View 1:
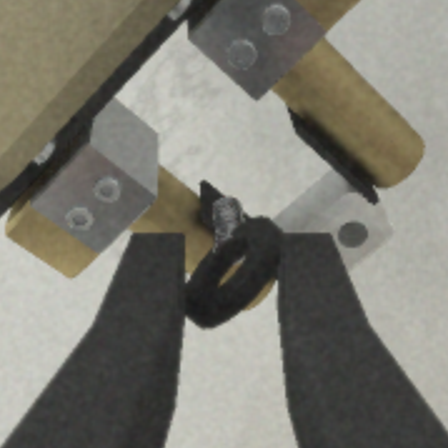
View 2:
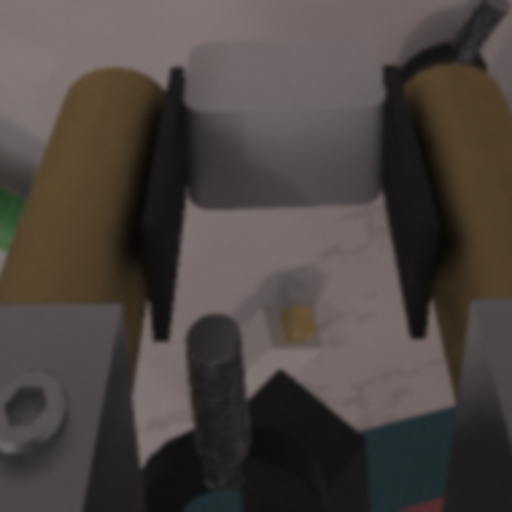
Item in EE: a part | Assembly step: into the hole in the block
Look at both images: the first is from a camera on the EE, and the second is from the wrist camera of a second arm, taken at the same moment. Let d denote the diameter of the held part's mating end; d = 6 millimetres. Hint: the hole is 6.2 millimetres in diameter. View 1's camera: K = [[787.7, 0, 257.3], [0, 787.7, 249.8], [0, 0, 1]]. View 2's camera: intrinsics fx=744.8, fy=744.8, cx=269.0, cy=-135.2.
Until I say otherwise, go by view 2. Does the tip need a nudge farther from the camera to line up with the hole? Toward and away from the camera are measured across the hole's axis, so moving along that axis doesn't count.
Yes
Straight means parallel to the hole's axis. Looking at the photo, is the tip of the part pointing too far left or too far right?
It's pointing too far left.
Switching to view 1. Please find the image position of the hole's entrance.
(352, 234)
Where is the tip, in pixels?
(227, 209)
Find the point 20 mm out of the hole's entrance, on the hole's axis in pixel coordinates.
(369, 288)
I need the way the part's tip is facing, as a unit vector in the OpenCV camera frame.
[-0.06, -0.45, 0.89]
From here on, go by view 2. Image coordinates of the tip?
(212, 336)
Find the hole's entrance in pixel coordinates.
(323, 176)
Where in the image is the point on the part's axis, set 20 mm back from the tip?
(226, 475)
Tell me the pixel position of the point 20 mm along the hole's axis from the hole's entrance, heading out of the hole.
(321, 291)
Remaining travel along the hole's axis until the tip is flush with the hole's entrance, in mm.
0.3 mm
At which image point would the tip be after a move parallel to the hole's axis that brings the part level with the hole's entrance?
(212, 334)
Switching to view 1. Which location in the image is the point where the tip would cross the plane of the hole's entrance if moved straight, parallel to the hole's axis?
(227, 208)
